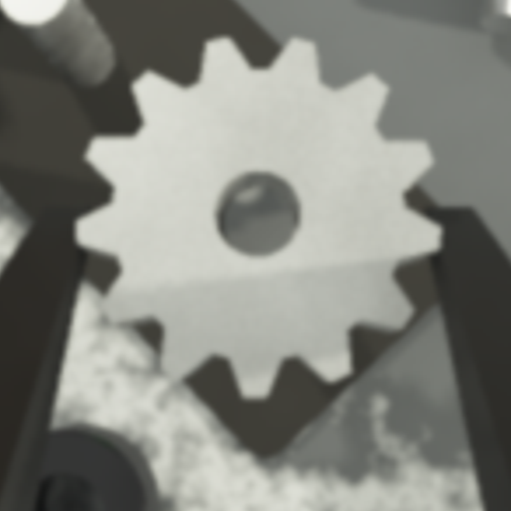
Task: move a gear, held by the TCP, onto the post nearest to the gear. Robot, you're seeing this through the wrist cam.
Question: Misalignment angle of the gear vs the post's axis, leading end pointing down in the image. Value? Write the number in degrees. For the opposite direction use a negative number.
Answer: 0

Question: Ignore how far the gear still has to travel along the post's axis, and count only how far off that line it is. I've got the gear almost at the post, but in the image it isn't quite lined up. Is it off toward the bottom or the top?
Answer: bottom

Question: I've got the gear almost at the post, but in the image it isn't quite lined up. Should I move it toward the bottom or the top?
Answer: top

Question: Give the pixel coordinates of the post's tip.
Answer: [258, 223]

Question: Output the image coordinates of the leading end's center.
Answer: [257, 226]

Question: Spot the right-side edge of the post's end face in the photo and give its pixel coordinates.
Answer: [295, 222]

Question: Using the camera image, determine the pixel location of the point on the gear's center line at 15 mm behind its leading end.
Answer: [257, 214]

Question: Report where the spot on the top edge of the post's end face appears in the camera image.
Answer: [258, 187]

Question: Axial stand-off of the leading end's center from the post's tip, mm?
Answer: Hard to tell when looking along the axis: roughly 2 to 23 mm. A look from the side would settle it.

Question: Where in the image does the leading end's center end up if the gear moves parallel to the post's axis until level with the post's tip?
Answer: [262, 236]

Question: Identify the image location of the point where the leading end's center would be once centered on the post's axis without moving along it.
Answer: [254, 211]
